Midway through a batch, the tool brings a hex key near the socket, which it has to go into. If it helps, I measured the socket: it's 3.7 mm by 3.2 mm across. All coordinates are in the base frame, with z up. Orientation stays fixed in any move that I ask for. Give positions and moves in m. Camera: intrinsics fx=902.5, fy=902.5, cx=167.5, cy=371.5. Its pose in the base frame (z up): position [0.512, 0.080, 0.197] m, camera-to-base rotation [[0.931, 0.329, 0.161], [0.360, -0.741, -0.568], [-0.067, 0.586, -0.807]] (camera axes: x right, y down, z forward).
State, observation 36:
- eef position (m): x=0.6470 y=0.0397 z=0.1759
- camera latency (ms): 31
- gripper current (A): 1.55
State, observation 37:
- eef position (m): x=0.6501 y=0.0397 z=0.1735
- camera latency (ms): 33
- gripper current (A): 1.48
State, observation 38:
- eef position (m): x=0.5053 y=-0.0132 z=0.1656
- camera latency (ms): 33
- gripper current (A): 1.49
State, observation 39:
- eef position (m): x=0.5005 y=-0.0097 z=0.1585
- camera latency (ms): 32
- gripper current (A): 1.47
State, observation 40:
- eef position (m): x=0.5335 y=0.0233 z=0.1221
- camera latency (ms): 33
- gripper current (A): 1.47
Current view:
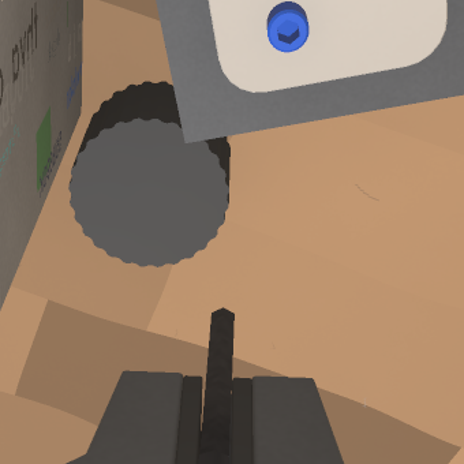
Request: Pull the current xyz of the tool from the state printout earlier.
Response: x=0.5335 y=0.0233 z=0.1221
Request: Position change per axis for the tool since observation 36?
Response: x=-0.1135 y=-0.0164 z=-0.0538
